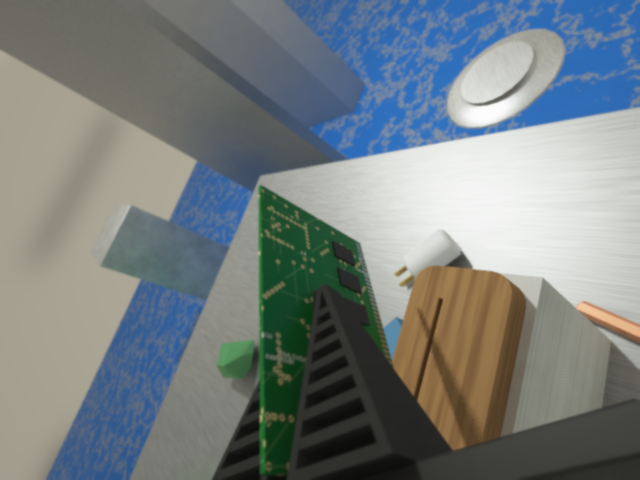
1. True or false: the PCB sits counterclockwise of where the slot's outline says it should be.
True.
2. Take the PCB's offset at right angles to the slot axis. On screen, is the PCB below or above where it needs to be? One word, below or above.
above
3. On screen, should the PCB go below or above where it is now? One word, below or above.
below
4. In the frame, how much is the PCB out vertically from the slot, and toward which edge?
23.0 mm, toward the top edge
